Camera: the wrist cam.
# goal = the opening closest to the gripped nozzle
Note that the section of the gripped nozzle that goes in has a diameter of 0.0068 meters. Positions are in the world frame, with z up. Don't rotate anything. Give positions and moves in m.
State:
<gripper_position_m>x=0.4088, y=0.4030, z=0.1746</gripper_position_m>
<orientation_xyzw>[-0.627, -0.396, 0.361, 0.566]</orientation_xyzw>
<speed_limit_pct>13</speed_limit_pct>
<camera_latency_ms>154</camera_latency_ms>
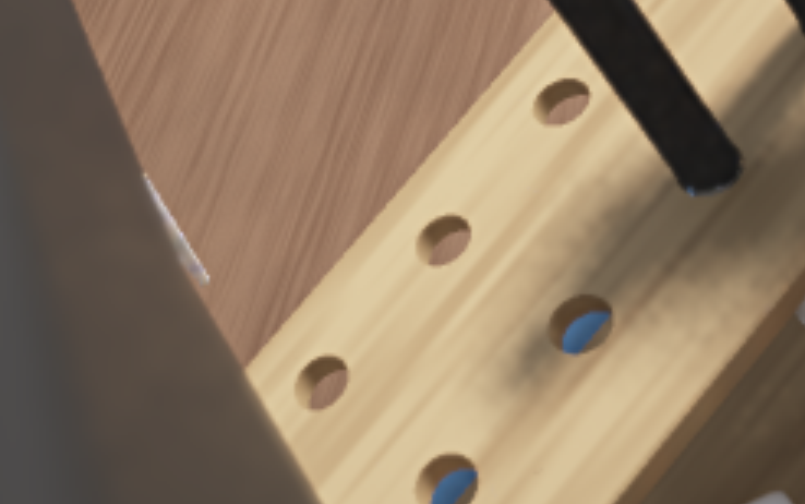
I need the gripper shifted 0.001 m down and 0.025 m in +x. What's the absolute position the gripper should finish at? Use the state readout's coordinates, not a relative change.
x=0.4338, y=0.4030, z=0.1736

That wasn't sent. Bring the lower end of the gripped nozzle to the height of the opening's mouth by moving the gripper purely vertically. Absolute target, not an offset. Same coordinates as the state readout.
x=0.4088, y=0.4030, z=0.1516

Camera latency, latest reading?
154 ms
